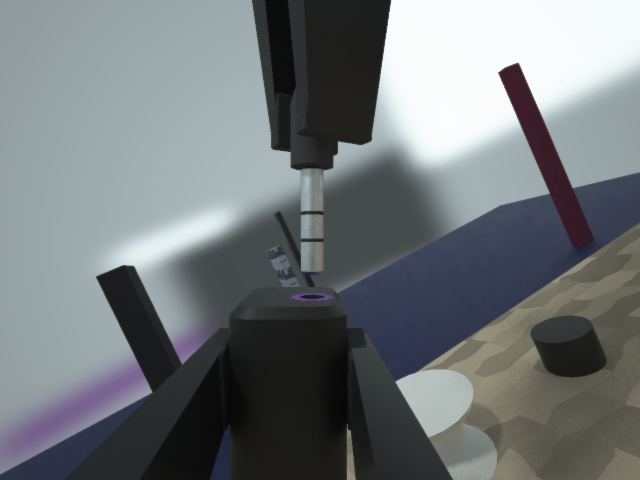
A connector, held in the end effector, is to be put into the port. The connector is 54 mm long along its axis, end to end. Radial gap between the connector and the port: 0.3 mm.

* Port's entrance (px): (312, 296)
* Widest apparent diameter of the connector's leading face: 16 px
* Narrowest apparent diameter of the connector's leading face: 2 px
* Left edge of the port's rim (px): (300, 297)
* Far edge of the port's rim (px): (312, 294)
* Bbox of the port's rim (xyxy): [300, 294, 324, 299]
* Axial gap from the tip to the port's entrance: 6.5 mm
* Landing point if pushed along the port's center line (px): (312, 296)
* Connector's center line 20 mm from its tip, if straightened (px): (312, 202)
